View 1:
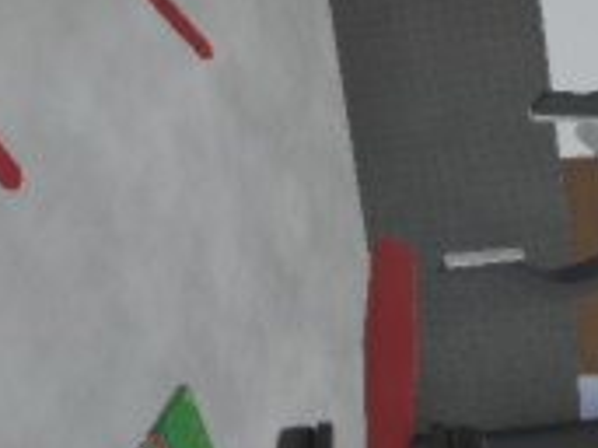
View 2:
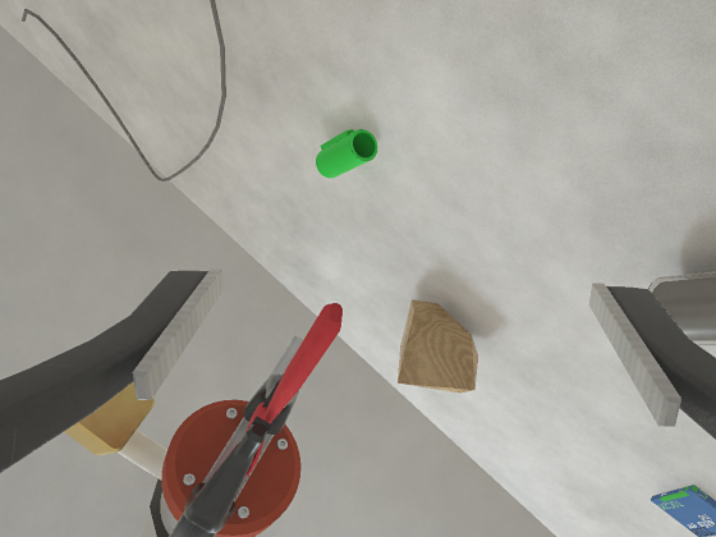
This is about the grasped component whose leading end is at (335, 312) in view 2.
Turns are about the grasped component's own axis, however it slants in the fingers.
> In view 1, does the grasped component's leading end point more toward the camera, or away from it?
Away

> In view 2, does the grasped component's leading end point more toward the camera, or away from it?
Toward

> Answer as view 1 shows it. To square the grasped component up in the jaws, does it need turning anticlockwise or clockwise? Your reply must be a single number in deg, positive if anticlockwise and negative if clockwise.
21

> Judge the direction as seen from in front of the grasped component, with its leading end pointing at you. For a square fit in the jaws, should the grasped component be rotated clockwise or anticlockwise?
Clockwise

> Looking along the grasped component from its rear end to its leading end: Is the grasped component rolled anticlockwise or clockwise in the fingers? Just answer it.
Clockwise
